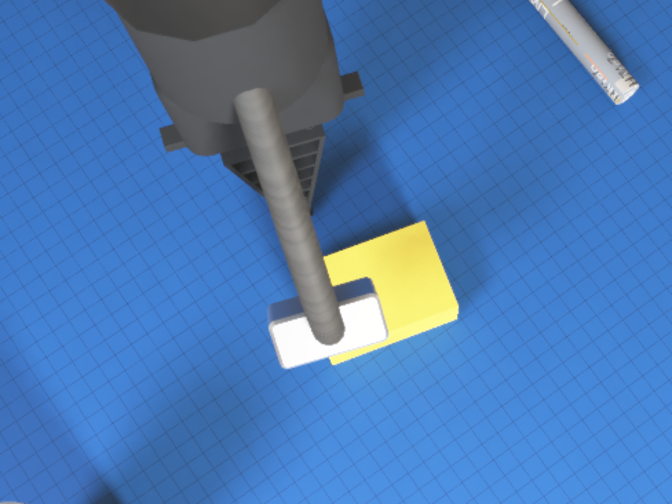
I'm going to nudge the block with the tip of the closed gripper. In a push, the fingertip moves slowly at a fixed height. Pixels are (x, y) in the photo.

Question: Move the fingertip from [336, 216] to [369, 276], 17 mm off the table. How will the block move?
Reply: It slides along with almost no turn.

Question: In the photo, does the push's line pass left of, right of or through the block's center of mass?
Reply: Through it

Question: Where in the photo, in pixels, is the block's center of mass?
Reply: [378, 293]

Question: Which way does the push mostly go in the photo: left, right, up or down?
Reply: down
